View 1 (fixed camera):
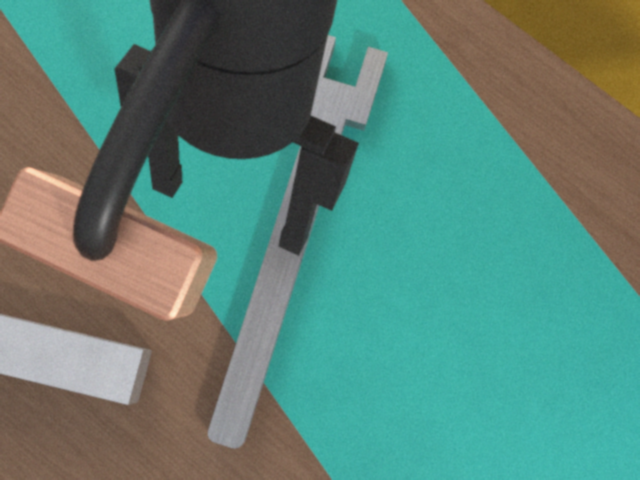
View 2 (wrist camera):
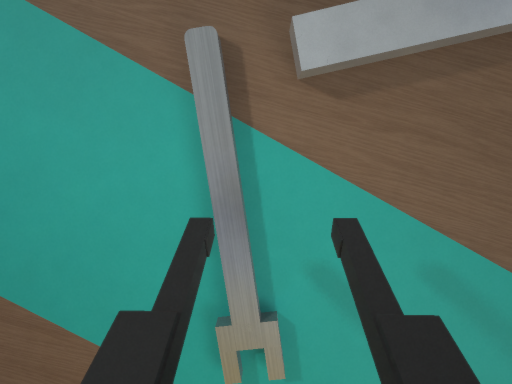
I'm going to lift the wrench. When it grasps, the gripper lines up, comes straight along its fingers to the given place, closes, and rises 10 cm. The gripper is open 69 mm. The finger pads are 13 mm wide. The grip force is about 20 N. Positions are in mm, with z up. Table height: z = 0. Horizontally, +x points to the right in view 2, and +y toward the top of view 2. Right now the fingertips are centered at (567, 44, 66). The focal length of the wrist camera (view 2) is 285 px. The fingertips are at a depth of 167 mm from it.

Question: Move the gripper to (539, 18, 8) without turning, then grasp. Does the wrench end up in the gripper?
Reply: Yes

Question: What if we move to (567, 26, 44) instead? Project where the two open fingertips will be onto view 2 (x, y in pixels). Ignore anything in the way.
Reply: (220, 242) and (323, 243)

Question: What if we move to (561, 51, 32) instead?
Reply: (214, 203) and (312, 203)

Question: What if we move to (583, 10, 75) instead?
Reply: (240, 287) and (361, 289)

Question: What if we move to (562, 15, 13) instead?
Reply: (221, 242) and (308, 242)

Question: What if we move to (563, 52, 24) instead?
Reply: (219, 199) and (314, 199)

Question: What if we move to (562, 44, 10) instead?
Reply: (221, 206) and (309, 206)

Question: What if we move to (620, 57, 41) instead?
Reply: (300, 196) and (406, 196)
